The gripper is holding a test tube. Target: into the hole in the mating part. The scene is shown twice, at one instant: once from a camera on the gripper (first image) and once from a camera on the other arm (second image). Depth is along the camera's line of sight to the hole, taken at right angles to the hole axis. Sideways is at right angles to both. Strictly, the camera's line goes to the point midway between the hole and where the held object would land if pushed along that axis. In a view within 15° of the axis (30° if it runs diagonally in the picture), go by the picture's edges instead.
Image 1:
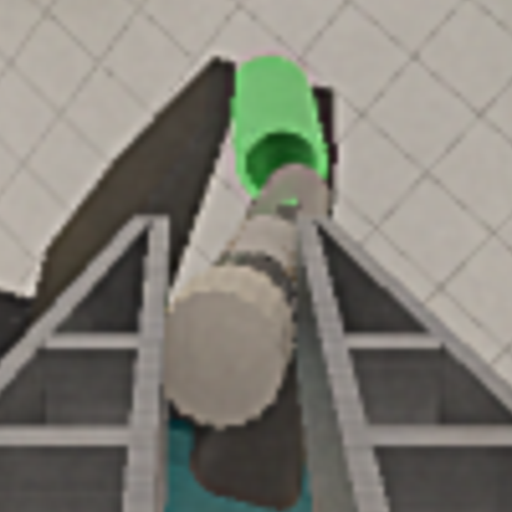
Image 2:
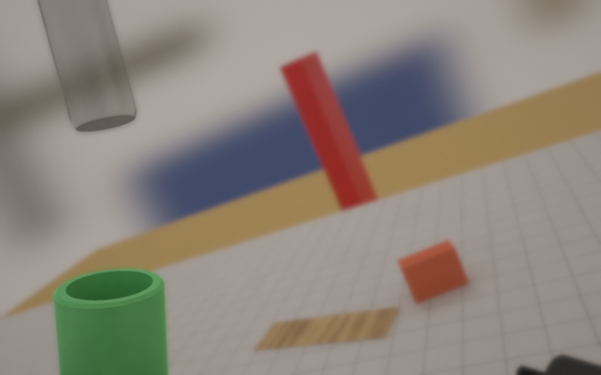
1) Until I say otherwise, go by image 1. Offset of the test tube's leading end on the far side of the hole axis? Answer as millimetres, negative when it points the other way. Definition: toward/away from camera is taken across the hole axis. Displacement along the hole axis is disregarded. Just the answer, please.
-5
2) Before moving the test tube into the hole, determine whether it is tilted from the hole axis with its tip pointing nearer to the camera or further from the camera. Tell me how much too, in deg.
Further, 17 deg
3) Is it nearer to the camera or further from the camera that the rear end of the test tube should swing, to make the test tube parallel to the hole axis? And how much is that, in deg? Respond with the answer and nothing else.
Further, 17 deg
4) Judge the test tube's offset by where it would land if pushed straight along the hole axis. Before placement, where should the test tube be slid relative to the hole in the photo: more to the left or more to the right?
It should be slid more to the left.
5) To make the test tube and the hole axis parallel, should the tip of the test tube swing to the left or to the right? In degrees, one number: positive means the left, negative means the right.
9
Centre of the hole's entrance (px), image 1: (281, 164)
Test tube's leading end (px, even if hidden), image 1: (297, 196)
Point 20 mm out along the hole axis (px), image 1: (293, 241)
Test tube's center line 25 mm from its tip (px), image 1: (269, 254)
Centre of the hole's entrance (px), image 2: (110, 284)
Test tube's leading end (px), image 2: (106, 123)
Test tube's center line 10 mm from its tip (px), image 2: (85, 47)
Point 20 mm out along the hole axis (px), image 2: (100, 120)
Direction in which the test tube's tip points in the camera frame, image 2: [0.27, 0.96, -0.01]
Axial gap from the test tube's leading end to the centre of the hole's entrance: 19 mm
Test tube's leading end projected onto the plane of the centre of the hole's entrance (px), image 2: (115, 270)
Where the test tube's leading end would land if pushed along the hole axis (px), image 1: (285, 128)
